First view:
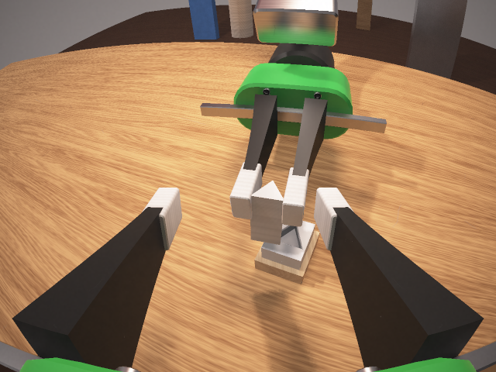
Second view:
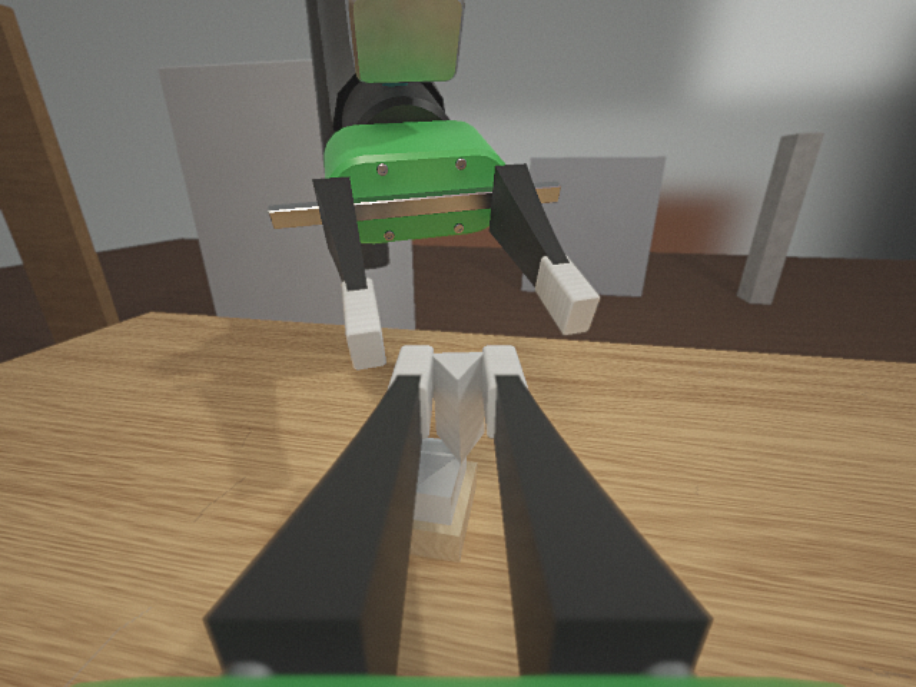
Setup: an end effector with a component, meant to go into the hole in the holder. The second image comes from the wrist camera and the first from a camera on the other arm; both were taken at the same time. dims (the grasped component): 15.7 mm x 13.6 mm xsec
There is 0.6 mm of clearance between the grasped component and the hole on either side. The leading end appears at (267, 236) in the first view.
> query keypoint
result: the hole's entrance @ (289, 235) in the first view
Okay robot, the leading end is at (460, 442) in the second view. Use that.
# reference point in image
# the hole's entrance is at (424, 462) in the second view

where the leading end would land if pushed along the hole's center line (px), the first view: (267, 240)
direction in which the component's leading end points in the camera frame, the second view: [0.03, 0.87, 0.49]
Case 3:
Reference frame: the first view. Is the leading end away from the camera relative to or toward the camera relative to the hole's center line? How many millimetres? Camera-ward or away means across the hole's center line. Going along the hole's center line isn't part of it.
toward, 3.0 mm
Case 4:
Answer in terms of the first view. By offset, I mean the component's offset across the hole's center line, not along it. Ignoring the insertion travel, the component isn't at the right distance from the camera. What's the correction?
Move it farther from the camera.
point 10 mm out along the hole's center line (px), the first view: (289, 224)
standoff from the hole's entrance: 3.8 mm
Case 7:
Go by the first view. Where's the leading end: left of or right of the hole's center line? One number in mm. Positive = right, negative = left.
-11.9
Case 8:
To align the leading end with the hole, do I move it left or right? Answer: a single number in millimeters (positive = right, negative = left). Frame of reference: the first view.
11.9
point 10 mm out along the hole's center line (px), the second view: (423, 435)
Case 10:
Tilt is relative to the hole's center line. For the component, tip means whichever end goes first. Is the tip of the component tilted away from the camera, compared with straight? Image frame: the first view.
No
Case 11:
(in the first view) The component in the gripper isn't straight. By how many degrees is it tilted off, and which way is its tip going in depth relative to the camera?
7°, tip toward the camera
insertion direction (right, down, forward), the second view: [0.00, 0.92, 0.38]
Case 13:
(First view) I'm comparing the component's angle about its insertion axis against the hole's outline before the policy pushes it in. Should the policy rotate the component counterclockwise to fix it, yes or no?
No.
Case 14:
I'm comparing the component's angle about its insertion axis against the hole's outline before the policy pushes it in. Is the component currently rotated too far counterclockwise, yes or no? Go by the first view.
Yes.
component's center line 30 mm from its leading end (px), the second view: (457, 362)
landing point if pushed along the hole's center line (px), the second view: (460, 452)
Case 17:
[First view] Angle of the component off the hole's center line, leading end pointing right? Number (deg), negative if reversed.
-3
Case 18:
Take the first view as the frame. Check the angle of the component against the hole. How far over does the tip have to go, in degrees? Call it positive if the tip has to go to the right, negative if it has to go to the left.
+3°
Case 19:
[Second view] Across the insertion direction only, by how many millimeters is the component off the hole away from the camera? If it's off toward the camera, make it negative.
+4.4 mm
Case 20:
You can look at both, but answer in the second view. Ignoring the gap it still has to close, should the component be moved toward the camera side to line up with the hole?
Yes
